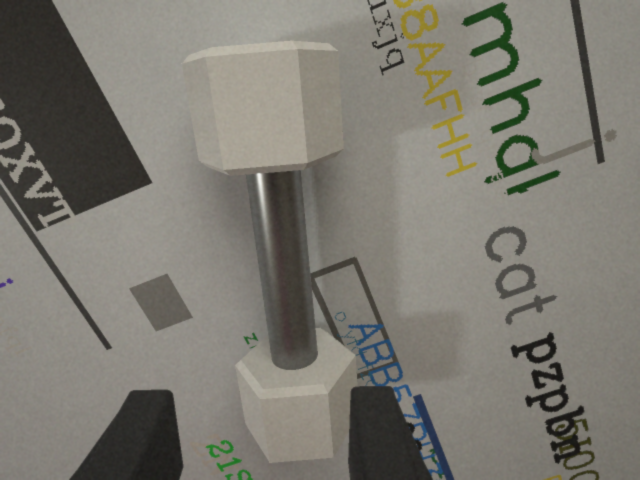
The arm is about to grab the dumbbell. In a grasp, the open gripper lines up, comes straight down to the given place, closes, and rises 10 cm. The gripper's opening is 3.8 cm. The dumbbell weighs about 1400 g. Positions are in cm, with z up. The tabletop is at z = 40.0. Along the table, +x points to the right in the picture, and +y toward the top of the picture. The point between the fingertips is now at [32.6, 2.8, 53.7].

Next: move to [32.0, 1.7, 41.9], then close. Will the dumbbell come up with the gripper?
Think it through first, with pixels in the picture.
Open fingertips: [237, 263] and [314, 262]
Their height above the table: 1.9 cm
Way in: clear.
The fingers overlap it by 2.0 cm from their tips.
Width at the pads: 2.5 cm
Once gripped, the pads press on it head-on.
Weight: about 1400 g
Center of mass: [284, 266], 0.1 cm horizontally from the middle of where it's gripped
The pads can hold that.
Answer: Yes

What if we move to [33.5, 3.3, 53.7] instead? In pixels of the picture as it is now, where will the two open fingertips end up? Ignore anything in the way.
[218, 411] and [390, 408]

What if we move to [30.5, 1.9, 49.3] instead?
[154, 349] and [271, 347]

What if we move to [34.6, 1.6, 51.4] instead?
[277, 398] and [409, 396]

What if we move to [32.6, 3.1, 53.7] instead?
[177, 418] and [349, 415]

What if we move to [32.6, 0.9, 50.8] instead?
[213, 405] and [338, 403]
